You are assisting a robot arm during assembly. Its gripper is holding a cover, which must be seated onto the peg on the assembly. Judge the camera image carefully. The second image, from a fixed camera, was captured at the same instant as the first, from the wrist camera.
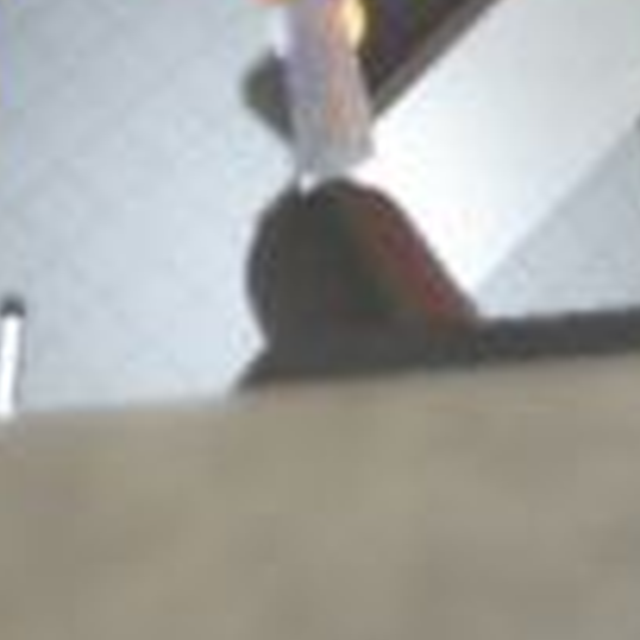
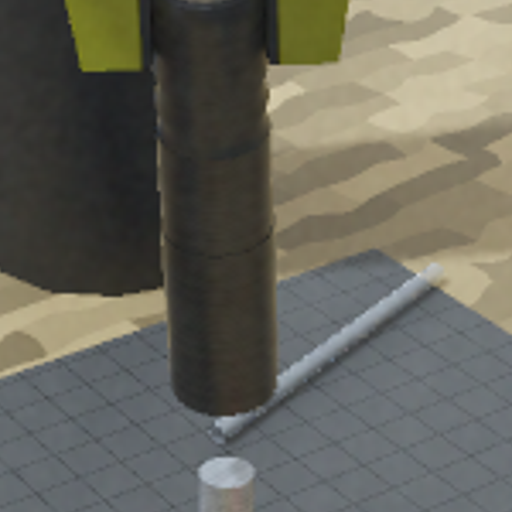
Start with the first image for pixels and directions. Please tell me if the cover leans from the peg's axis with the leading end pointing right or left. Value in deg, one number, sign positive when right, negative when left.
-10
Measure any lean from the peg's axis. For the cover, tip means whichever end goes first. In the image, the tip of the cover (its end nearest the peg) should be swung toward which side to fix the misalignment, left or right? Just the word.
right
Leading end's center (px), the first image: (332, 261)
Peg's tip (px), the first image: (344, 188)
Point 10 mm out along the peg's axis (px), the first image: (354, 244)
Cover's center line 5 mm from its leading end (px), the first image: (350, 293)
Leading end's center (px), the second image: (224, 381)
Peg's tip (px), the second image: (226, 471)
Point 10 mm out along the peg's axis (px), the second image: (225, 402)
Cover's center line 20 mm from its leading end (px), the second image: (218, 250)
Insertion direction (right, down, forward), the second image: [0.01, 0.84, 0.54]
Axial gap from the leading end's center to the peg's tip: 11.8 mm
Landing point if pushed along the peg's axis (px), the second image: (225, 464)
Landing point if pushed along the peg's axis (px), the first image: (322, 192)
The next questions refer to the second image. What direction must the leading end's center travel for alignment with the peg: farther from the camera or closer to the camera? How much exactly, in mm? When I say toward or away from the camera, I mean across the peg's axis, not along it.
1.7 mm closer
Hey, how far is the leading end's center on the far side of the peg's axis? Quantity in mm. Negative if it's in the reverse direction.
+1.7
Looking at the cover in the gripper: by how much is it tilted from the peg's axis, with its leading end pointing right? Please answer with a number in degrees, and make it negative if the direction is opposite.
+1
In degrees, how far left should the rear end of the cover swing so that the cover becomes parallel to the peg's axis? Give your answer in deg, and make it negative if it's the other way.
-1
